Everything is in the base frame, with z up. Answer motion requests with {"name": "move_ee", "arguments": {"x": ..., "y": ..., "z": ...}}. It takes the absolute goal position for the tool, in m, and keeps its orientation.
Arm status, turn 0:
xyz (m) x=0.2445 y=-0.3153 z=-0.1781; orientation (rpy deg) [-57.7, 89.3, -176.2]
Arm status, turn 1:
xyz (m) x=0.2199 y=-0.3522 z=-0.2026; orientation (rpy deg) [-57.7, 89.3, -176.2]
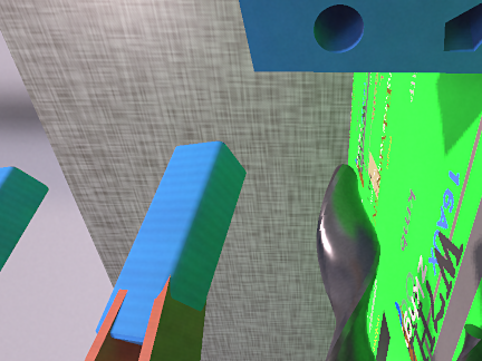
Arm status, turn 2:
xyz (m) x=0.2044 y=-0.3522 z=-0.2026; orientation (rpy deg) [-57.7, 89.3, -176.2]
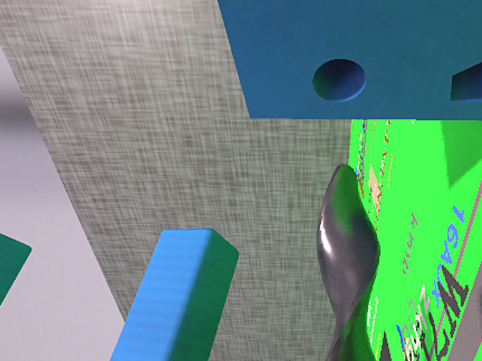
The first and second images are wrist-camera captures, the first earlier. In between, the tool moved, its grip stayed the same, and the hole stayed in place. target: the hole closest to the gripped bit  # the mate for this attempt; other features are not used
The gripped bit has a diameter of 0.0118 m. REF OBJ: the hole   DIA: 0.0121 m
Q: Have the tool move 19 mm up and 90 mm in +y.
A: {"name": "move_ee", "arguments": {"x": 0.2044, "y": -0.2622, "z": -0.1836}}
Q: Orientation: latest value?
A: [-57.7, 89.3, -176.2]
